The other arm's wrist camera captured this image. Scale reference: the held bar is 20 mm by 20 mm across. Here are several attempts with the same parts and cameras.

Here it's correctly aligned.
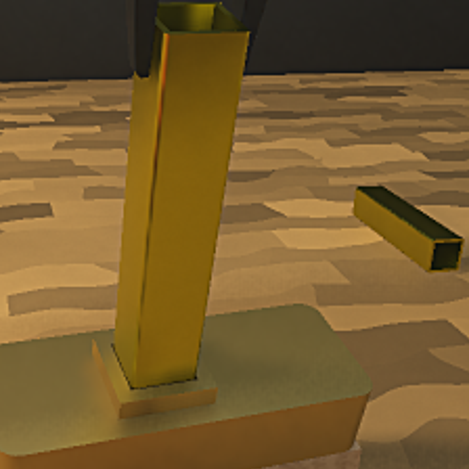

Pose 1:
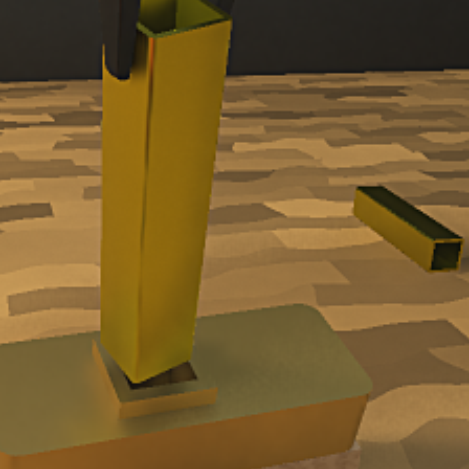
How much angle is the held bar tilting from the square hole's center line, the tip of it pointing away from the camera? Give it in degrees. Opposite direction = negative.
7
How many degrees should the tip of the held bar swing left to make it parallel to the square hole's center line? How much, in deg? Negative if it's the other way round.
2
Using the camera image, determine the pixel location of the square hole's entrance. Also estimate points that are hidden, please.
(154, 361)
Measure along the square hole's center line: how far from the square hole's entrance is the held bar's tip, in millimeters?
6 mm

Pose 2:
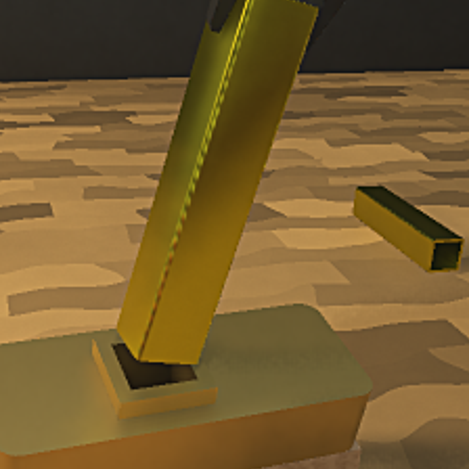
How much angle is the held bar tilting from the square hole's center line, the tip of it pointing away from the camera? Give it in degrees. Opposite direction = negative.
-15
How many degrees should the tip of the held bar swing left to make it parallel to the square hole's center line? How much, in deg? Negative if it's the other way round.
-10
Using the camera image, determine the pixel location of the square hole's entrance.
(154, 361)
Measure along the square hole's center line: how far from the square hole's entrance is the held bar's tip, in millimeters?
4 mm

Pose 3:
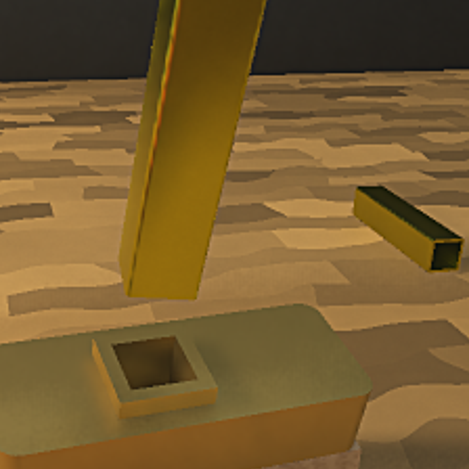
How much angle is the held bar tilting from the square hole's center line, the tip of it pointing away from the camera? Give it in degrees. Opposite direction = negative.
-2
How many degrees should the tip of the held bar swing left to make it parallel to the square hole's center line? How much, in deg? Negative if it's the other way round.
-4
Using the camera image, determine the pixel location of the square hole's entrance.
(154, 361)
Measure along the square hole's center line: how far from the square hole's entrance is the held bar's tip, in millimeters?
28 mm

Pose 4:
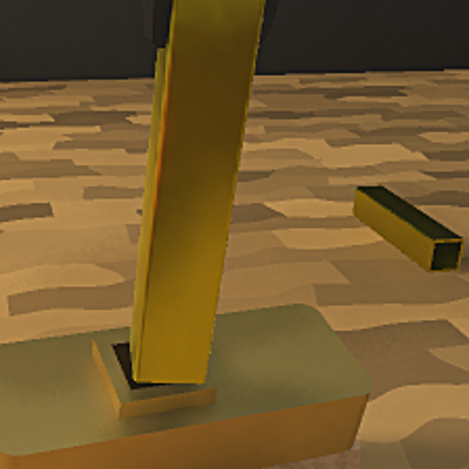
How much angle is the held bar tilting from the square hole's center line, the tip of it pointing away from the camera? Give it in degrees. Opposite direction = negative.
-6
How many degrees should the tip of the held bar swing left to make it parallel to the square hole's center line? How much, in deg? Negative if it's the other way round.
0
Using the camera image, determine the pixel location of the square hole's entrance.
(154, 361)
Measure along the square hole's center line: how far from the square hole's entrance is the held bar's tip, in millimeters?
7 mm

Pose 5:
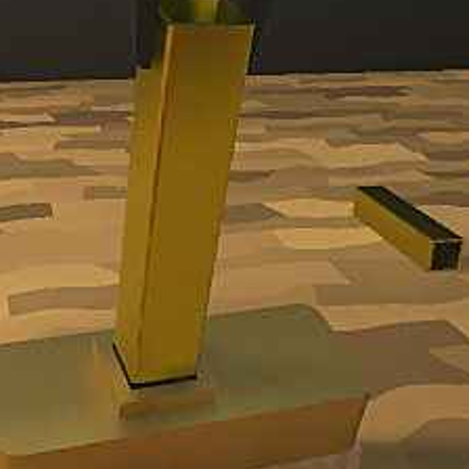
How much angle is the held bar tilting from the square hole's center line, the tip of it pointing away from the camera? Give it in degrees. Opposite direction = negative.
0
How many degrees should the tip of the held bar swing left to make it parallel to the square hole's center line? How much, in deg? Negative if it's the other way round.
0
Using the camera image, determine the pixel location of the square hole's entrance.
(154, 361)
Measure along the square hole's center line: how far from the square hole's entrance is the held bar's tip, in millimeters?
2 mm

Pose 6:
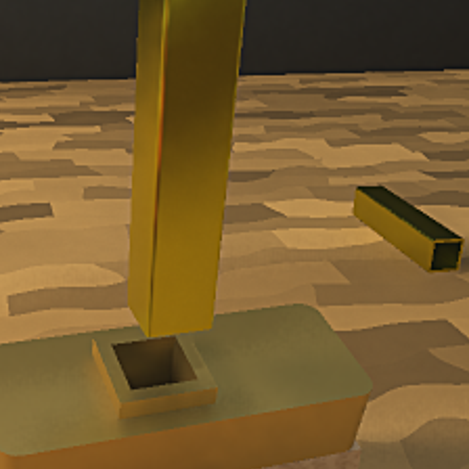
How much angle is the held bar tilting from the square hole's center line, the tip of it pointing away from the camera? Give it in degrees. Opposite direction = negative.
-6
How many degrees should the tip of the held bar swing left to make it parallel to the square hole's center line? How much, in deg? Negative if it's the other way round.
2
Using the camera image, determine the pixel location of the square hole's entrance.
(154, 361)
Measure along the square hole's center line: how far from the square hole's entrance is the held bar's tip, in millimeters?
15 mm

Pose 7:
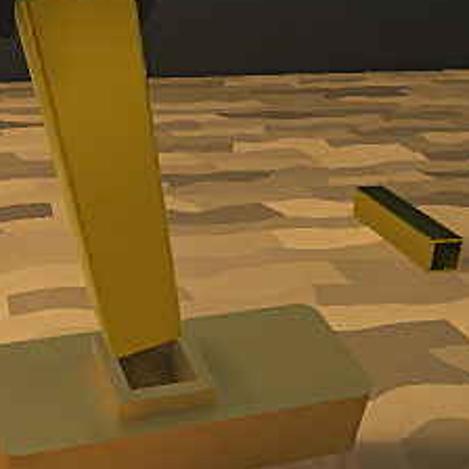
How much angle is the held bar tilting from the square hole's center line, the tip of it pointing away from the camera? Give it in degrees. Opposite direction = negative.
14
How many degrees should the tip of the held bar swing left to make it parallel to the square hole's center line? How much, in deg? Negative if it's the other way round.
11
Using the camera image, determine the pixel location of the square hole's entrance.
(154, 361)
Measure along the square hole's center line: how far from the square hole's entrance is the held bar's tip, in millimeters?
23 mm
